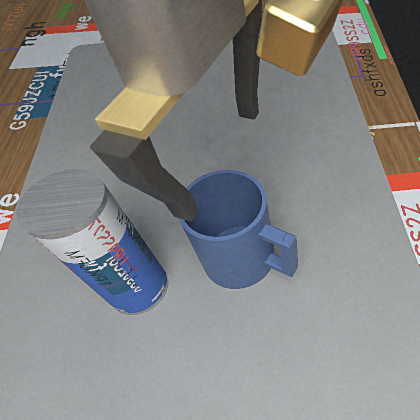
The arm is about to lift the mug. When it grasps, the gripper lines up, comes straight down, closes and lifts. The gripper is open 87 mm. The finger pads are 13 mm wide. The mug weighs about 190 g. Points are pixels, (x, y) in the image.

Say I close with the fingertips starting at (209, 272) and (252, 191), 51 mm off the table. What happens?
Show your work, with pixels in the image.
Way in: clear.
The fingers overlap it by 34 mm from their tips.
Width at the pads: 69 mm
Once gripped, the pads press on it head-on.
Weight: about 190 g
Center of mass: (238, 238), 3 mm horizontally from the middle of where it's gripped
The pads can hold that.
Answer: It's held firmly, and lifts cleanly.
